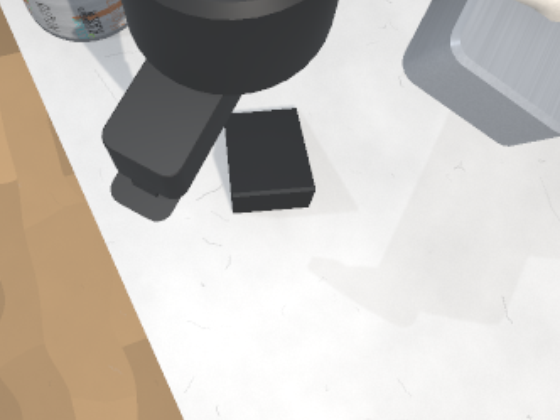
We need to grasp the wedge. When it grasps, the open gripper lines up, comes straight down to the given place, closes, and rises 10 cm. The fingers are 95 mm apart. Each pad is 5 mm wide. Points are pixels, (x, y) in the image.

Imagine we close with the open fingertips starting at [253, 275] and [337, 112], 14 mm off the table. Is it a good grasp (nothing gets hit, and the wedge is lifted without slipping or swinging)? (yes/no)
no
